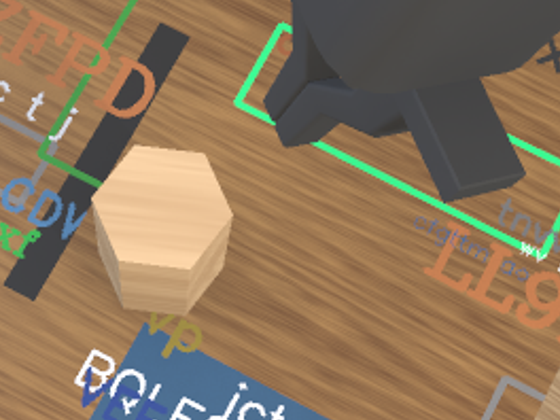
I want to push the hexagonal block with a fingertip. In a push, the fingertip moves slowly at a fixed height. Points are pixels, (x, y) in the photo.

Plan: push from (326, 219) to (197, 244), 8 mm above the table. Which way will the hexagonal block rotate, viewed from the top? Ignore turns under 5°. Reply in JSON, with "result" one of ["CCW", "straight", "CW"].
{"result": "straight"}

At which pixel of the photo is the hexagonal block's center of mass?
(161, 235)

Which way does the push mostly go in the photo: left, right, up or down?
left
